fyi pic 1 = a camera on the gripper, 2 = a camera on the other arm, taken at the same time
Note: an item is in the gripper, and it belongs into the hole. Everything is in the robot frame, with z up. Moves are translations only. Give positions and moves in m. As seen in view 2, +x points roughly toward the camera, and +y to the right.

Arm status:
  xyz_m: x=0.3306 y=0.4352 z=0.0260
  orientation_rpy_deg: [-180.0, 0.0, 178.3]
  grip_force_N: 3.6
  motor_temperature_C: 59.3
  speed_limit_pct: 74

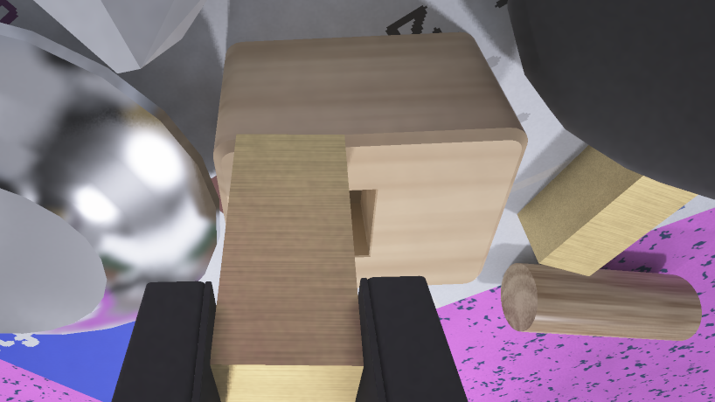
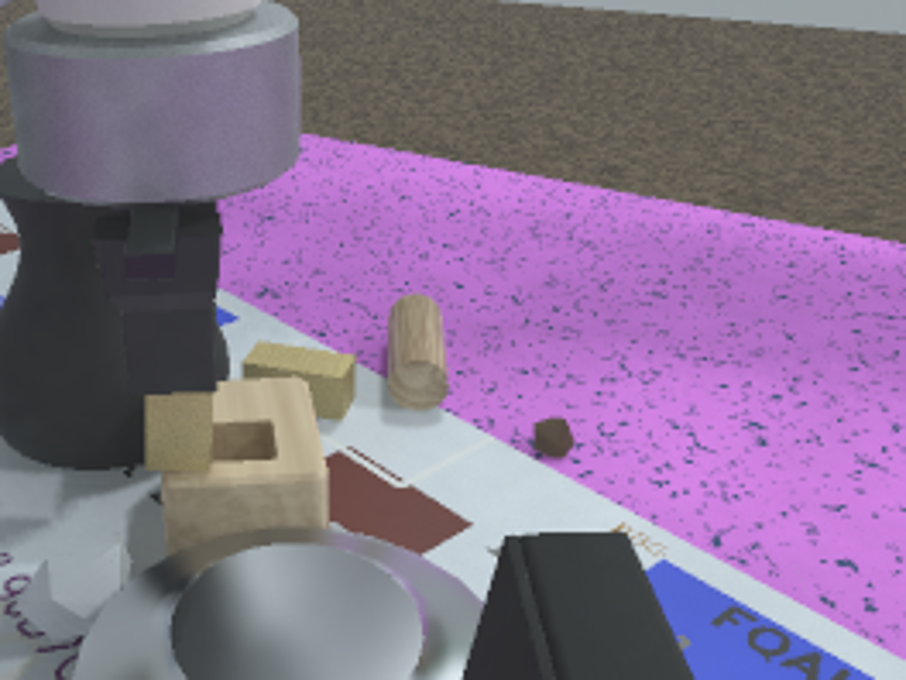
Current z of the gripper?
0.0260 m
